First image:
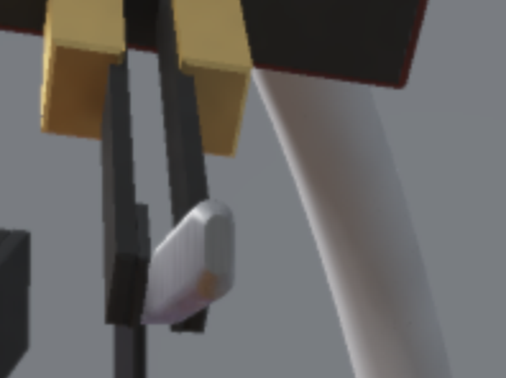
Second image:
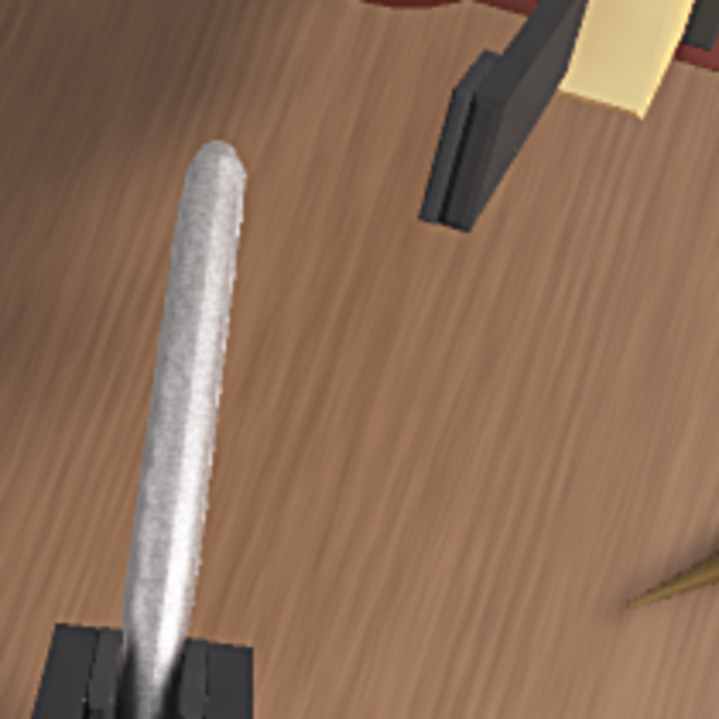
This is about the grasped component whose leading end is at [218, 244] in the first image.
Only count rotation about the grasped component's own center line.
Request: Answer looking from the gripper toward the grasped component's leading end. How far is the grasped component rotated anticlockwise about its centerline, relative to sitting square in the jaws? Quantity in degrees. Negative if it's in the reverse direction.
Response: -5

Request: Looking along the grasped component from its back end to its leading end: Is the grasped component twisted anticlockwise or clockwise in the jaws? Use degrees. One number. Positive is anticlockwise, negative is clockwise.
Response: -5

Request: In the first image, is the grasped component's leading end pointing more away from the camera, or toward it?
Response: toward
